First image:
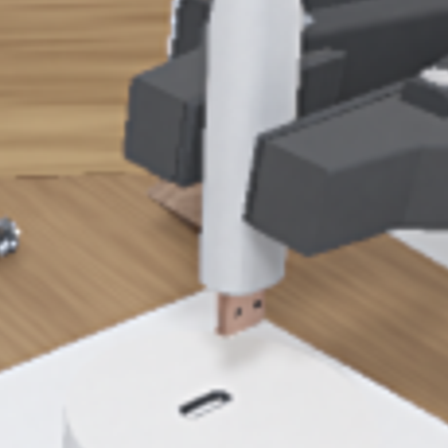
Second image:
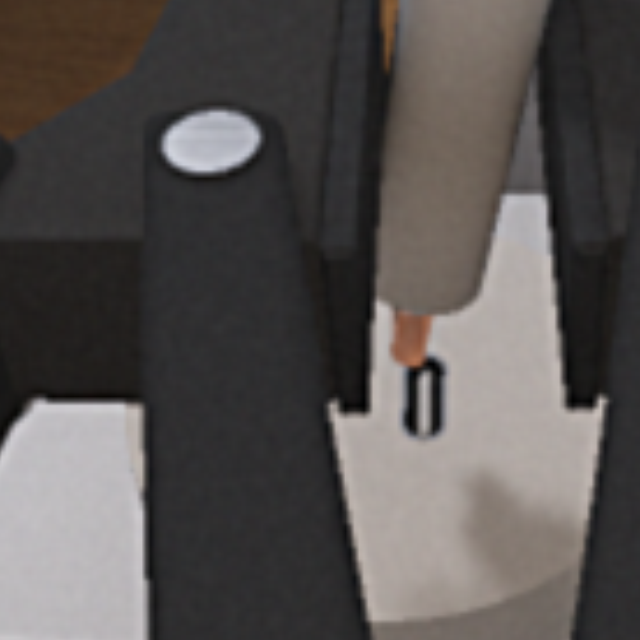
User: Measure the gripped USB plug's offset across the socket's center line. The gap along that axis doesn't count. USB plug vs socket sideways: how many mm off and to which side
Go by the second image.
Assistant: 1 mm, left
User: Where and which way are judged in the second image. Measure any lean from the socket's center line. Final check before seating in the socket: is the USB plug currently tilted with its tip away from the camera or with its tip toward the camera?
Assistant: It is tilted with its tip 2° away from the camera.
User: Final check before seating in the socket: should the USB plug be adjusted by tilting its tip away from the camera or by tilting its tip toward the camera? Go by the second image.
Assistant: It should be adjusted by tilting its tip 2° toward the camera.
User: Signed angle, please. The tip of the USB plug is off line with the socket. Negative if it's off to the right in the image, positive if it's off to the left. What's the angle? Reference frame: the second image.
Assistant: 8°
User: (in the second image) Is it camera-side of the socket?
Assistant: Yes.
